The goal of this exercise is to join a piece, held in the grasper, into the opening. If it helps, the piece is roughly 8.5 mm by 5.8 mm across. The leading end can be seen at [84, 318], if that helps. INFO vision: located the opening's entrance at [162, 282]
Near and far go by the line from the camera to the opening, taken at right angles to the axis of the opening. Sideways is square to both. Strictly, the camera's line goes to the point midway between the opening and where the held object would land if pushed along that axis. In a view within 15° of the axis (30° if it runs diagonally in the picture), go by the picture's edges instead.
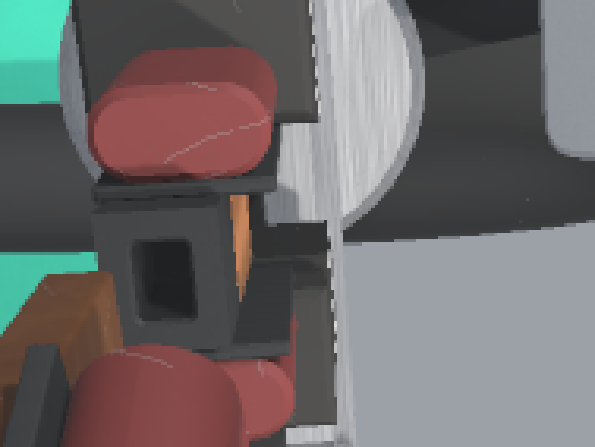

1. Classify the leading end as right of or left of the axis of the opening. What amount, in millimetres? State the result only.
4.6 mm left
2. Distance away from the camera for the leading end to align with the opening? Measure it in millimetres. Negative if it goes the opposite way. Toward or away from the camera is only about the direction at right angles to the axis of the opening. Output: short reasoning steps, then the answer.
Leading end at [84, 318], opening at [162, 282]
Gap along the axis ≈ 28.9 mm
Pushed straight in, it lands at [133, 242]
Its miss has a component of 21.4 px toward the camera
Scale that way ≈ 9.05 px/mm
Offset = 21.4 / 9.05 = 2.4 mm
Answer: 2.4
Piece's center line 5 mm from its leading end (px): [71, 341]
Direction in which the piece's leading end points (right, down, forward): [-0.07, -0.33, 0.94]
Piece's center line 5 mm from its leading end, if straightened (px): [73, 336]
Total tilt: 5°
